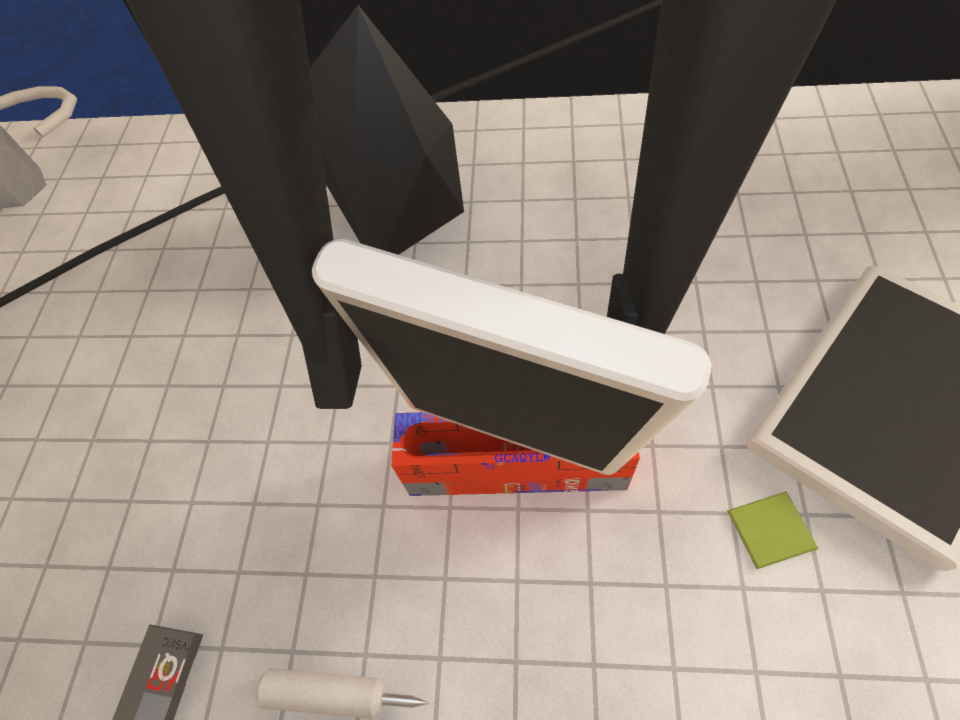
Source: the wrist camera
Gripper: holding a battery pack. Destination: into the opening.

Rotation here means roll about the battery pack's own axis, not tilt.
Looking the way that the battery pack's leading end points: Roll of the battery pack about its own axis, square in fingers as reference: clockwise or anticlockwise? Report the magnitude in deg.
clockwise, 20°
